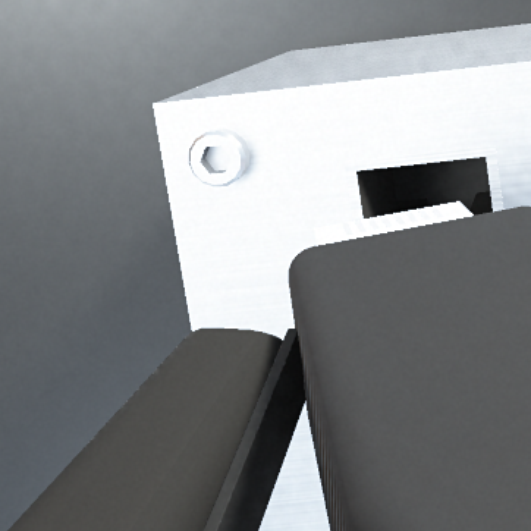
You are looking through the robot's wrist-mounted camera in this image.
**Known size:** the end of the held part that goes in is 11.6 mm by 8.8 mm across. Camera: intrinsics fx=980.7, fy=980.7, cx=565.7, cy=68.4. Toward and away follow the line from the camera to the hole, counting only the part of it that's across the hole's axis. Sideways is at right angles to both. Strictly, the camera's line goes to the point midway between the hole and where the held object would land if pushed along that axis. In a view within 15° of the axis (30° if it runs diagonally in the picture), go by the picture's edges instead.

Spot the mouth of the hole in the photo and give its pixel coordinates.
(426, 200)
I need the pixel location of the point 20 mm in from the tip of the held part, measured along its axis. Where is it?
(446, 341)
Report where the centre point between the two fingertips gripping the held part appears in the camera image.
(497, 375)
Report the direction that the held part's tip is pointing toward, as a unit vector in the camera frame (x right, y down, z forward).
[-0.33, -0.09, 0.94]
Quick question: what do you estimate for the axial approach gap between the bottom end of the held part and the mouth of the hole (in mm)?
11.8
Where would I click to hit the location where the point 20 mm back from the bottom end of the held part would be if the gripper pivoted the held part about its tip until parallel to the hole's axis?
(330, 359)
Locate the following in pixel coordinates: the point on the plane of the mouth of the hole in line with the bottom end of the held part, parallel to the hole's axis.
(416, 213)
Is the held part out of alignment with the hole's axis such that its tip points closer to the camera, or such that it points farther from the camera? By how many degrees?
12° farther
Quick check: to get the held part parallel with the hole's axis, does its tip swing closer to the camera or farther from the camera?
closer
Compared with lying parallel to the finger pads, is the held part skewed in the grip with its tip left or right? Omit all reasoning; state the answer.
left
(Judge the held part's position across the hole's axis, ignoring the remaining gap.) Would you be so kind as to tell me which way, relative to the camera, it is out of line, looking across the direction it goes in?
Away from the camera
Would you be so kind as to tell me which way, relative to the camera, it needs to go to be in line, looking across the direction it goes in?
Toward the camera
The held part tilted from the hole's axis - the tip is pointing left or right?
left
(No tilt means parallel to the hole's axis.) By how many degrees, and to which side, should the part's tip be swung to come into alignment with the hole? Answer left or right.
16 degrees, right
